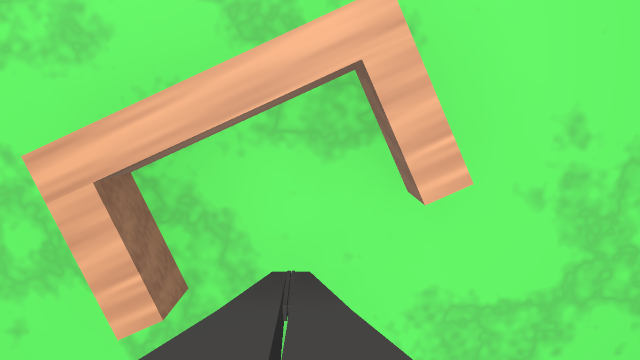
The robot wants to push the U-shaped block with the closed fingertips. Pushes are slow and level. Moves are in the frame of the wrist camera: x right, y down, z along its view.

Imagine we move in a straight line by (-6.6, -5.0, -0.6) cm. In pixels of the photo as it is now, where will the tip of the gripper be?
(86, 128)

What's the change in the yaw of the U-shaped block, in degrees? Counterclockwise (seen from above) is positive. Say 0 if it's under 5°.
-29
